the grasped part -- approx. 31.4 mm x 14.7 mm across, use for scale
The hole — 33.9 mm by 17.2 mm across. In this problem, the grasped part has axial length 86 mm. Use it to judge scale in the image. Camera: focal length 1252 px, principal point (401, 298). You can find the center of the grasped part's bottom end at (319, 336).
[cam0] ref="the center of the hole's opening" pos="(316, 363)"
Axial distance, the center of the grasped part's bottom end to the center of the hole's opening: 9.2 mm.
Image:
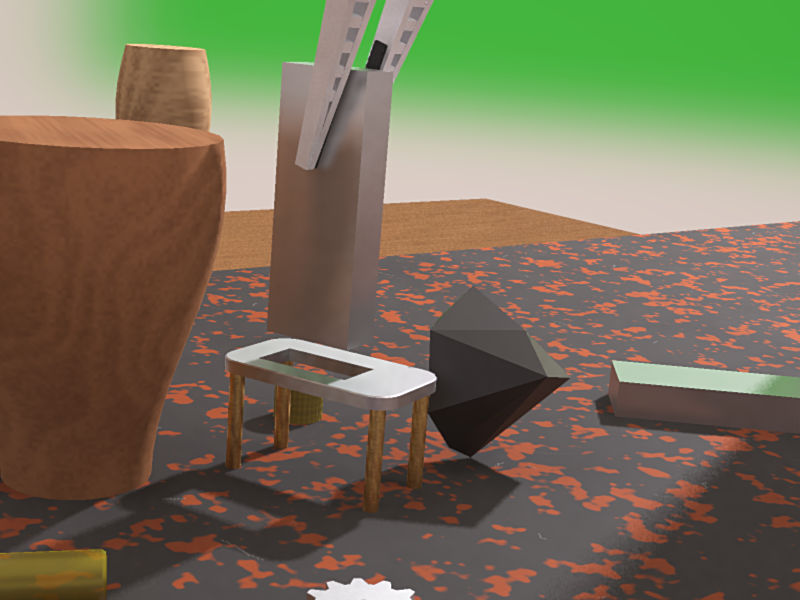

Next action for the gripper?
It's lined up and straight, so slide it straight in.
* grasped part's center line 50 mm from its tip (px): (329, 182)
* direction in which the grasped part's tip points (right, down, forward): [-0.08, 0.97, 0.22]
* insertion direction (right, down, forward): [-0.08, 0.97, 0.22]
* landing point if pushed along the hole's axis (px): (317, 363)
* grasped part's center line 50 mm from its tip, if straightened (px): (329, 182)
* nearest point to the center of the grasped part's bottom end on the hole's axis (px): (317, 336)
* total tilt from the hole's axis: 0 degrees
